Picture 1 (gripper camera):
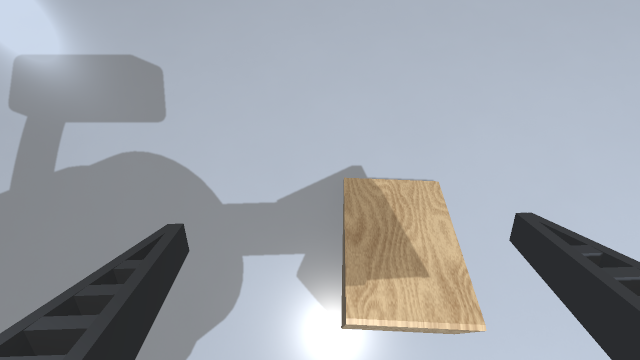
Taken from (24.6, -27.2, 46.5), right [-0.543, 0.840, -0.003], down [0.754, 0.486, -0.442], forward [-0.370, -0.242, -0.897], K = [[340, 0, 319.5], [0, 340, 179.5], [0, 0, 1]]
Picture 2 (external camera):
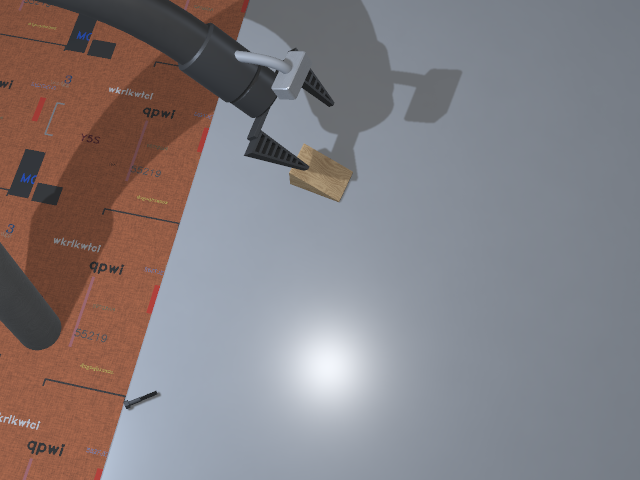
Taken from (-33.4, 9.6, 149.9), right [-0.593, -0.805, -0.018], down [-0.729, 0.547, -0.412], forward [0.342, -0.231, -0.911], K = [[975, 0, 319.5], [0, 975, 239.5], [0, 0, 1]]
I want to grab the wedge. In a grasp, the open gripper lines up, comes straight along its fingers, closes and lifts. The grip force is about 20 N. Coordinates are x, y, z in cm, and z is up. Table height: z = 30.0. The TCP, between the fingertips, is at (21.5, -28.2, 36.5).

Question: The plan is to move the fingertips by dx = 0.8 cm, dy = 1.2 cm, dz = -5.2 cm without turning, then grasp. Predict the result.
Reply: It's held firmly, and lifts cleanly.

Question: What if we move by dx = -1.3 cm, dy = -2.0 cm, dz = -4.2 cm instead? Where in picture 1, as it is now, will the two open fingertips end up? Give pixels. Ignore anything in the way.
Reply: (205, 217) and (429, 210)

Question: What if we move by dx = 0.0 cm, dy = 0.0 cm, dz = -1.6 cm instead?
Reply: (203, 251) and (488, 241)

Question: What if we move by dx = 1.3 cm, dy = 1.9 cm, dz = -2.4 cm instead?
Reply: (225, 319) and (517, 309)

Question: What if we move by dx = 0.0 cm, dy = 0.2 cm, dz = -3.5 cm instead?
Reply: (222, 266) and (473, 257)
